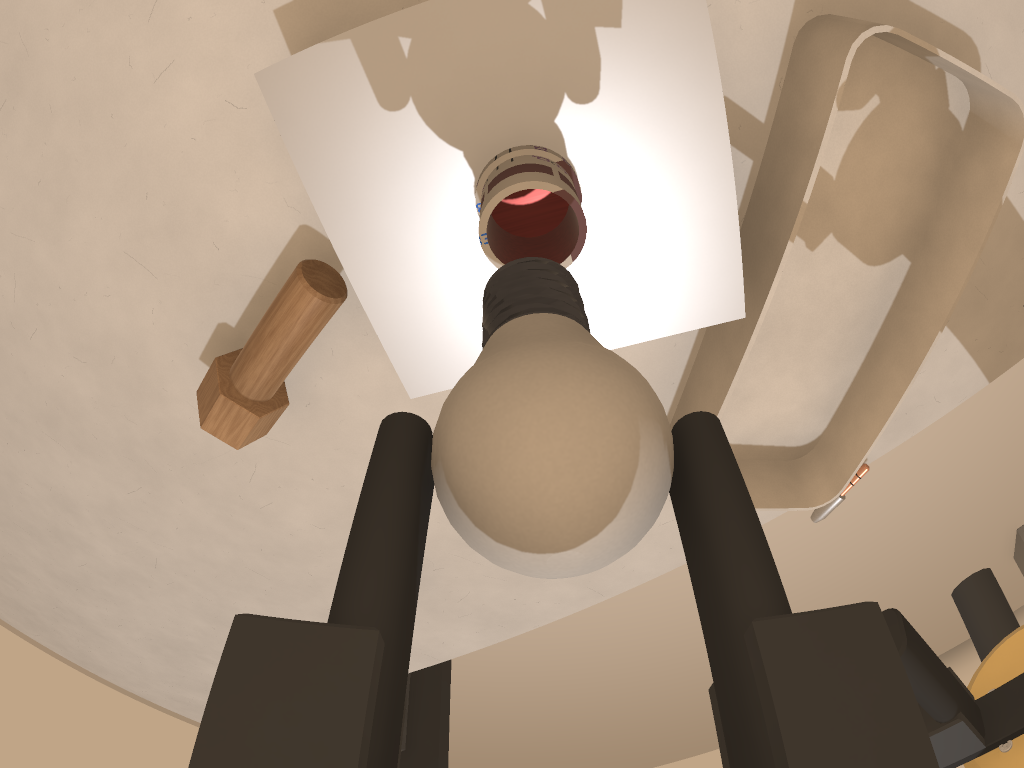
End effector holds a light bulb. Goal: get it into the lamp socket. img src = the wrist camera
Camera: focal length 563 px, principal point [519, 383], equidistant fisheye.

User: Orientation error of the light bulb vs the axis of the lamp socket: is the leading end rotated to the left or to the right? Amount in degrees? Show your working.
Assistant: Leading end at [530, 297]
50 mm back along its center line: [550, 439]
If it were straight, that would be at [542, 429]
The difference has a component of 6.3 px to the right
At about 5.18 px/mm, that's 6.3 / 5.18 = 1.2 mm
Its tail end leans asin(1.2 / 50) = 1° that way, so its leading end points to the left
So: Left, 1°
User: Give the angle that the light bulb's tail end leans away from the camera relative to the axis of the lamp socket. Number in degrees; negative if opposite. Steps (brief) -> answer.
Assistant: If it were straight, the light bulb would be seen about 30° from end-on
It's seen about 34° from end-on
Its tail end leans 34 - 30 = 4° further from the camera, so its leading end points nearer to the camera
So: 4
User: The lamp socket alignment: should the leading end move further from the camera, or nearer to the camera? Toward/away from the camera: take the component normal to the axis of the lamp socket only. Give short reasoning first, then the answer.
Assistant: Leading end at [530, 297], lamp socket at [532, 232]
Gap along the axis ≈ 21.6 mm
Pushed straight in, it lands at [527, 260]
Its miss has a component of 27.6 px further from the camera
Scale that way ≈ 3.09 px/mm
Offset = 27.6 / 3.09 = 8.9 mm
So: Nearer
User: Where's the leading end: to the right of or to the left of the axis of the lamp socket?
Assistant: Left
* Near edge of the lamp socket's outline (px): [528, 189]
